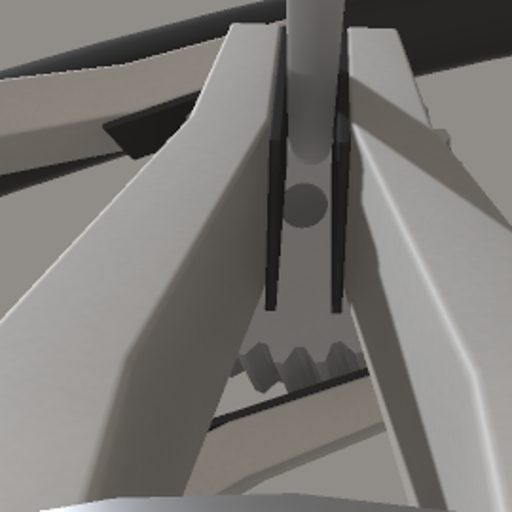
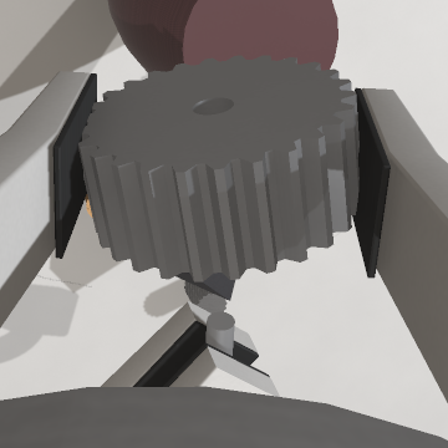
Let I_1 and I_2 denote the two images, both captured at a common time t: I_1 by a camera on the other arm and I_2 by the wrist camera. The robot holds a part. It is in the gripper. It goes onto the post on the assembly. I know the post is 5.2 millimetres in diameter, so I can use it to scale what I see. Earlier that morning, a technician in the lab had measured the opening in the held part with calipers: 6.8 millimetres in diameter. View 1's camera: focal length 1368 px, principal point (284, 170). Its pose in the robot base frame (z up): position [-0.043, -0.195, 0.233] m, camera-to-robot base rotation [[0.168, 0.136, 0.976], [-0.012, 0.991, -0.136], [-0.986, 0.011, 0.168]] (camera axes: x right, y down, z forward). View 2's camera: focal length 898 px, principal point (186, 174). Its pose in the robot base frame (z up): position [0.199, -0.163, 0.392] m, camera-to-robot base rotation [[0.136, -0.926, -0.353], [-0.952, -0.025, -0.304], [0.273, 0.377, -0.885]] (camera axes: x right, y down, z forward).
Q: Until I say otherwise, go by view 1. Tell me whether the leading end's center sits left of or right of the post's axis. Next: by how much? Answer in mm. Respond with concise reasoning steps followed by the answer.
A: Leading end at (303, 205), post at (309, 144)
Gap along the axis ≈ 26.2 mm
Pushed straight on, it lands at (304, 147)
Its miss has a component of 4.8 px left
Scale that way ≈ 8.4 px/mm
Offset = 4.8 / 8.4 = 0.6 mm
=> Left, 0.6 mm
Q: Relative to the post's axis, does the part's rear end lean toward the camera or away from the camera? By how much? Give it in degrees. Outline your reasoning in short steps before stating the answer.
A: Leading end at (303, 205)
10 mm back along its center line: (311, 233)
If it were straight, that would be at (302, 223)
The difference has a component of 9.7 px toward the camera
At about 6.73 px/mm, that's 9.7 / 6.73 = 1.4 mm
Its rear end leans asin(1.4 / 10) = 8° that way, so its leading end points away from the camera
=> Toward, 8°
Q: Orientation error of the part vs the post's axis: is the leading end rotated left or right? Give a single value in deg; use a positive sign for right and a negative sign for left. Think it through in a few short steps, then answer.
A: Leading end at (303, 205)
10 mm back along its center line: (311, 233)
If it were straight, that would be at (302, 223)
The difference has a component of 9.1 px right
At about 6.93 px/mm, that's 9.1 / 6.93 = 1.3 mm
Its rear end leans asin(1.3 / 10) = 7° that way, so its leading end points left
=> -7
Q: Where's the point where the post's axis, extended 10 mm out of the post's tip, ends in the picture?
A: (308, 168)
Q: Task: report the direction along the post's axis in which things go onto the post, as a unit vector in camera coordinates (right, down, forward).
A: [-0.01, -0.29, -0.96]
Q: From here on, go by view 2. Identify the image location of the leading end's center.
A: (227, 205)
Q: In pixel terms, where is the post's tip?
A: (220, 320)
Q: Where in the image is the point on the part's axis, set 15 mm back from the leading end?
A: (215, 124)
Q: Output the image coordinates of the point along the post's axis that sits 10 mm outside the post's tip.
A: (223, 278)
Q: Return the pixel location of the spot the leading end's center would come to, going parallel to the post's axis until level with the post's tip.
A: (219, 323)
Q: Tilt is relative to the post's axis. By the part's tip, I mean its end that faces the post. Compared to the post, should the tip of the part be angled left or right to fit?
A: Left.
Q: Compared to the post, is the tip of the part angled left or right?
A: Right.
